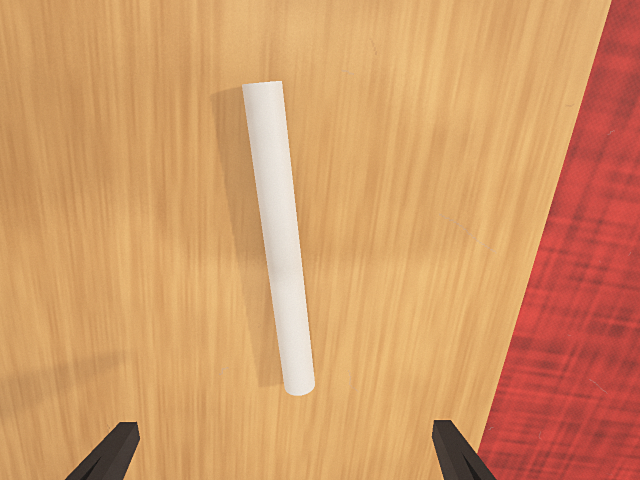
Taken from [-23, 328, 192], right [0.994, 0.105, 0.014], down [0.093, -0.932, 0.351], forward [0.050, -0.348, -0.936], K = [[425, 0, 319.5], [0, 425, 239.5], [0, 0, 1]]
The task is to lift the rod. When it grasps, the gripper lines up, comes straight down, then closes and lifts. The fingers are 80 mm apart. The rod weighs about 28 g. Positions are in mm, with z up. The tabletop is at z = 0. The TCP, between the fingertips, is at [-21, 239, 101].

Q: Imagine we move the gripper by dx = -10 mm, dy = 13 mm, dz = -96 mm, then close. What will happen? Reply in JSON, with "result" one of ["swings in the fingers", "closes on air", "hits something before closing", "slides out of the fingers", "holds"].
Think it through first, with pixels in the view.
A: Open fingertips: [193, 250] and [363, 250]
Their height above the table: 6 mm
Way in: clear.
The fingers overlap it by 10 mm from their tips.
Width at the pads: 16 mm
Once gripped, the pads press on it about 5° from head-on.
Weight: about 28 g
Center of mass: [283, 253], 1 mm horizontally from the middle of where it's gripped
The pads can hold that.
Answer: {"result": "holds"}
